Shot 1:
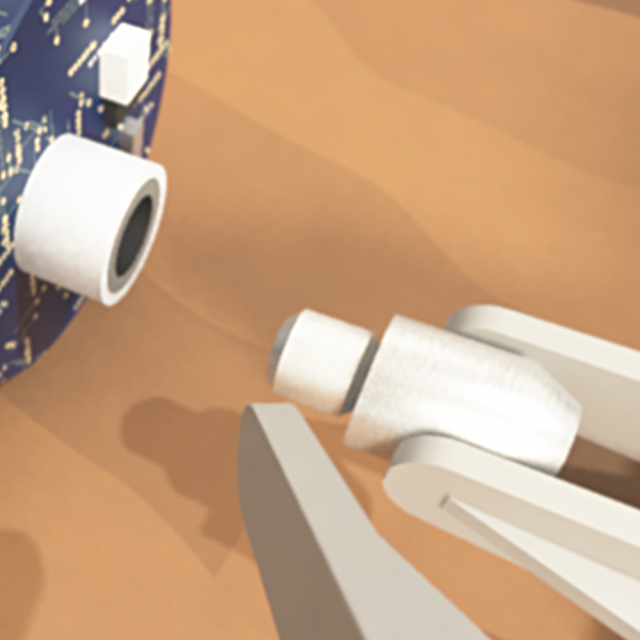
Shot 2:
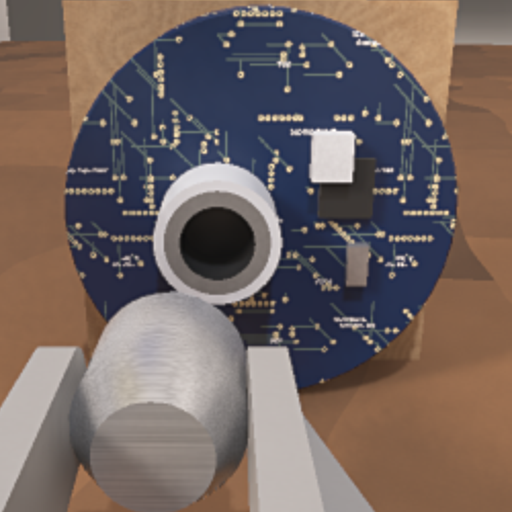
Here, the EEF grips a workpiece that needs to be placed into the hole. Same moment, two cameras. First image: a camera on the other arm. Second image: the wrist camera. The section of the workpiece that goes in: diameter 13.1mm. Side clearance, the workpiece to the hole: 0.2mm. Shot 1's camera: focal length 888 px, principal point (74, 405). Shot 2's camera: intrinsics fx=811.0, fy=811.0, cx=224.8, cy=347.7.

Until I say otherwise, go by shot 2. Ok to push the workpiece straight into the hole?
No. Tilt the workpiece's tail end 3° away from the viewer, pivoting on its tip. Move the workpiece 5.1 mm to the right and 5.8 mm toward the viewer. Then slide it straight in.
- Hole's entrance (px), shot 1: (134, 236)
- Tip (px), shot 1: (277, 346)
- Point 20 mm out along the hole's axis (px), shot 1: (254, 282)
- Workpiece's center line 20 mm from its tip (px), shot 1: (410, 395)
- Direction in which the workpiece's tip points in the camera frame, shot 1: [-0.87, -0.37, 0.32]
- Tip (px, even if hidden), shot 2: (178, 330)
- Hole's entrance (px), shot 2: (217, 244)
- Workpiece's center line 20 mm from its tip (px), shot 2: (168, 382)
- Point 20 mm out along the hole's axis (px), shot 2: (216, 281)
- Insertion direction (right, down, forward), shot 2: [0.00, -0.41, 0.91]
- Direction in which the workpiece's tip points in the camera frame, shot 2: [0.01, -0.35, 0.94]
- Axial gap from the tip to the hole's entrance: 26.9 mm
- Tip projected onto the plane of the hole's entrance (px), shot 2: (186, 272)
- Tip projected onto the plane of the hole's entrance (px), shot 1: (117, 283)

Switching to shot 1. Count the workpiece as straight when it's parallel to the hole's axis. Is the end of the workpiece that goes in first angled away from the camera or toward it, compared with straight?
away
